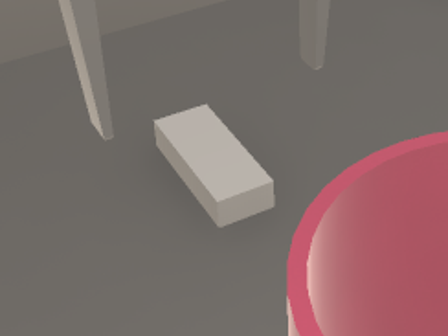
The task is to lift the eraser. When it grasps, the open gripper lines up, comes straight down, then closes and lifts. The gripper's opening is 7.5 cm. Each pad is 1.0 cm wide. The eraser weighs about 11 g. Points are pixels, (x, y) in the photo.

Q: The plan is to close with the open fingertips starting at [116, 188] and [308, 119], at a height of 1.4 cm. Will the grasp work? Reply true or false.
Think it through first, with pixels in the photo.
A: Way in: clear.
Between the pads: nothing. They close 0.3 cm short of it.
Answer: false
